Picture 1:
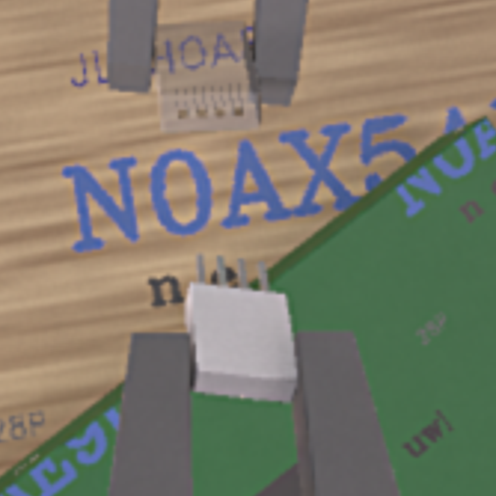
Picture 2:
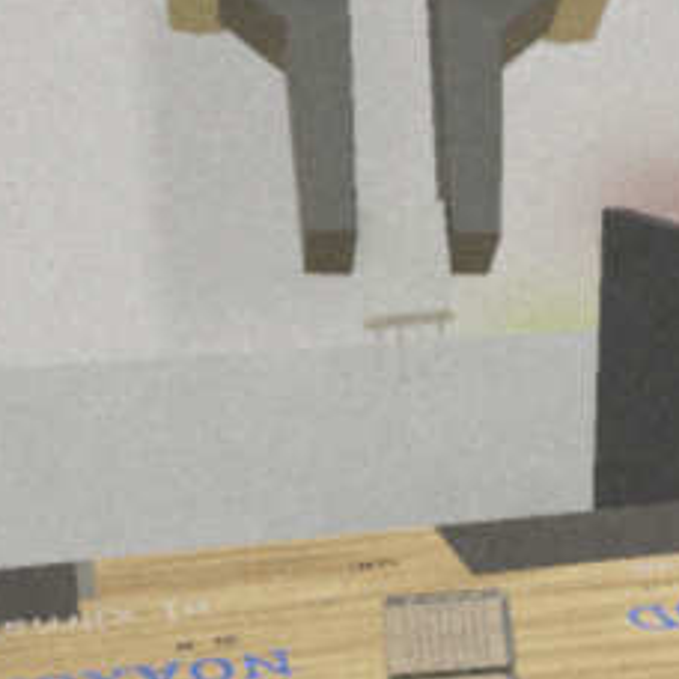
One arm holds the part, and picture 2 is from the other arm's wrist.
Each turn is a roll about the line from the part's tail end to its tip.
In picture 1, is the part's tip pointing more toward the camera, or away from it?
away
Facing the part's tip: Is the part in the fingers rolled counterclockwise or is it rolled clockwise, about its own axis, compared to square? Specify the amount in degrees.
10.9° counterclockwise
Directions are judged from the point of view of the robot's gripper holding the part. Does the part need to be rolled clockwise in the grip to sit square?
no
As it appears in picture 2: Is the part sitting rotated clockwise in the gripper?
no
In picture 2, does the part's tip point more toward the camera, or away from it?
toward
